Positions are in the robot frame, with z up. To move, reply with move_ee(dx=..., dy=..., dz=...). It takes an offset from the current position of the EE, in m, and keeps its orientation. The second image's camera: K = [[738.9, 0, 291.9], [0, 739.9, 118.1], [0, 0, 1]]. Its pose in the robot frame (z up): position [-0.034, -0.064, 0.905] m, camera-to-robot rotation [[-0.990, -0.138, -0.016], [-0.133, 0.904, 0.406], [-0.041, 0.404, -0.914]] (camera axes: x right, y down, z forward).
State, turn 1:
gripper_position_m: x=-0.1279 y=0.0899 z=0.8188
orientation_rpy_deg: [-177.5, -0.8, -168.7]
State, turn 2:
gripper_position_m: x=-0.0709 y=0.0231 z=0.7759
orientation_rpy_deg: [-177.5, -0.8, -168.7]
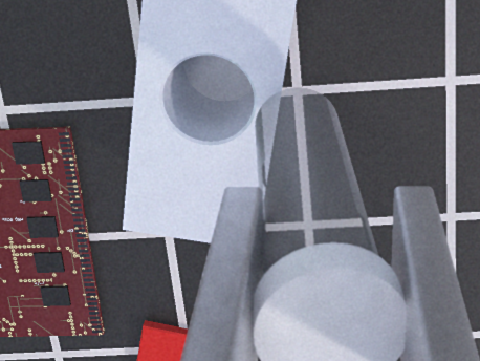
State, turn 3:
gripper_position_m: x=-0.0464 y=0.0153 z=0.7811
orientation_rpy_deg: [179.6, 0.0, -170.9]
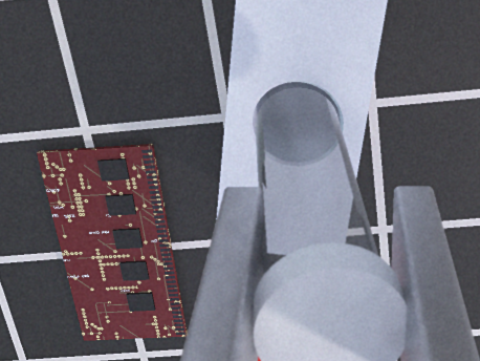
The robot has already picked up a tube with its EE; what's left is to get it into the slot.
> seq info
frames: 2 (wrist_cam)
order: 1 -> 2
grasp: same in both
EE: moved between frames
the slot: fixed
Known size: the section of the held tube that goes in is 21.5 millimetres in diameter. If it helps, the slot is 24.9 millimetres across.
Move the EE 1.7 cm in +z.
move_ee(dx=0.0000, dy=0.0000, dz=0.0170)

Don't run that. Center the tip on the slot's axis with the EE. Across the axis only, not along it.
move_ee(dx=-0.0004, dy=0.0073, dz=0.0000)
